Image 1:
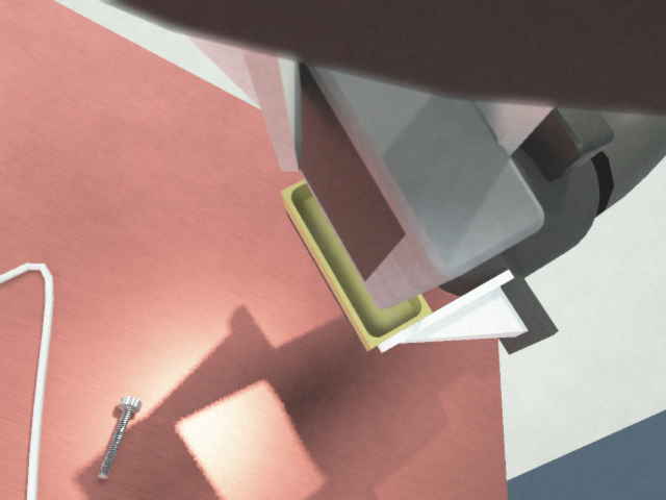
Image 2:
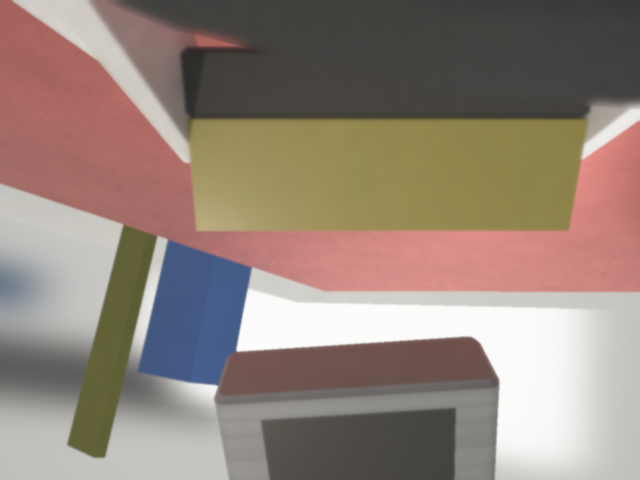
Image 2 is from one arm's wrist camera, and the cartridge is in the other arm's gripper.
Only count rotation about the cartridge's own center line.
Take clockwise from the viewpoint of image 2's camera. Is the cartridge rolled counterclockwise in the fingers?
no

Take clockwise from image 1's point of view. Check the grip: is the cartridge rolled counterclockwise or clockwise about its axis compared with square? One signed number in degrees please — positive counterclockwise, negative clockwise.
29
